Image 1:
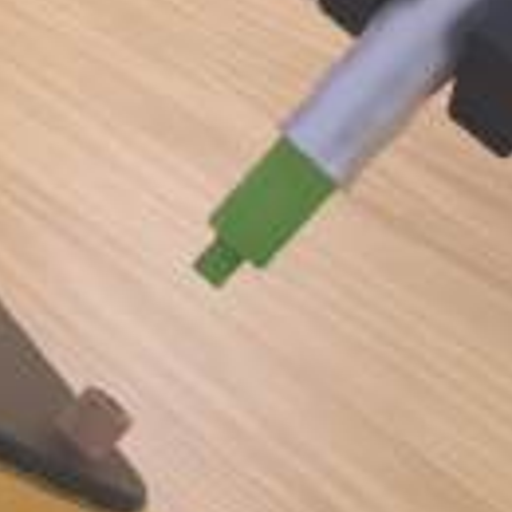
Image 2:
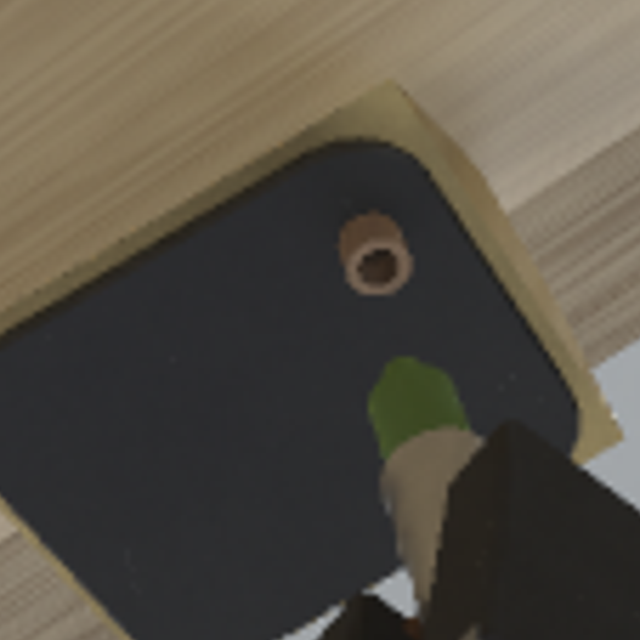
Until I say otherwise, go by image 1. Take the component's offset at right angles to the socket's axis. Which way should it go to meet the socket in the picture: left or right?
Right
